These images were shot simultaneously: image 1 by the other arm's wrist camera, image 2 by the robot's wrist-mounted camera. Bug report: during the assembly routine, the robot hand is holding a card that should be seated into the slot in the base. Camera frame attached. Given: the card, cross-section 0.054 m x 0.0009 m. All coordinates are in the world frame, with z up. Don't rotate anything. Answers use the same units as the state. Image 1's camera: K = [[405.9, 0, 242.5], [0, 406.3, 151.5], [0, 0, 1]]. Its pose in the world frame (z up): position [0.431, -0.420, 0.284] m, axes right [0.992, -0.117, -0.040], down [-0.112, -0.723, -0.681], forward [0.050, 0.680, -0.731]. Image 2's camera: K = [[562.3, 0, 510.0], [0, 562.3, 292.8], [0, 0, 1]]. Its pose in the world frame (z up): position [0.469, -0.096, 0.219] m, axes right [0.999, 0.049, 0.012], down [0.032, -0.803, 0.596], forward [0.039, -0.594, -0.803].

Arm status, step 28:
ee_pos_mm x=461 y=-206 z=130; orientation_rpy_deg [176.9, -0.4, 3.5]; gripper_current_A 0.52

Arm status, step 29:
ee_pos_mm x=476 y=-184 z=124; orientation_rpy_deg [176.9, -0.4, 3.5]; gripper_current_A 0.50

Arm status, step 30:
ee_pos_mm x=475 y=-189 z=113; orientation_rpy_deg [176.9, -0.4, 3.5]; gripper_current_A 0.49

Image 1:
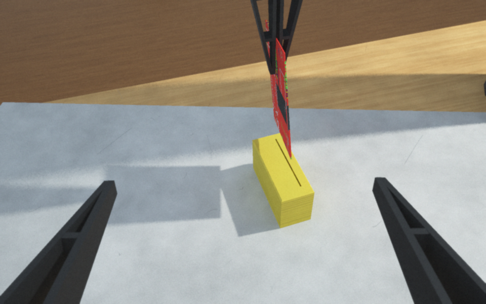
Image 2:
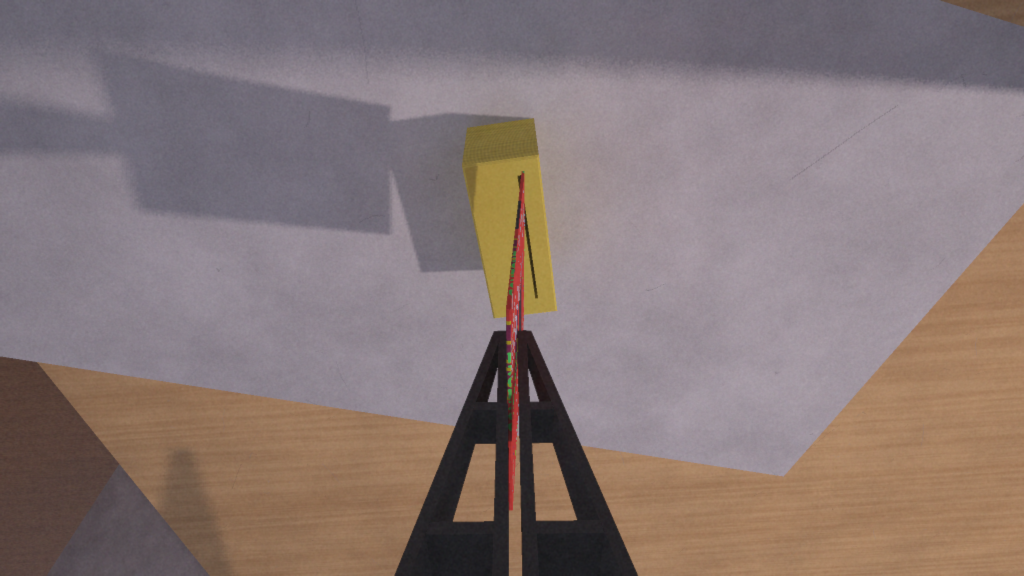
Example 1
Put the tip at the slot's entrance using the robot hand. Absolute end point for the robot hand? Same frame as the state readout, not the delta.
x=478 y=-198 z=94
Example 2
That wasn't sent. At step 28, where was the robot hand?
x=461 y=-206 z=130
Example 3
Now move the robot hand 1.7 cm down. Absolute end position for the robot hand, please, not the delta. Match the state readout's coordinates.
x=475 y=-189 z=96
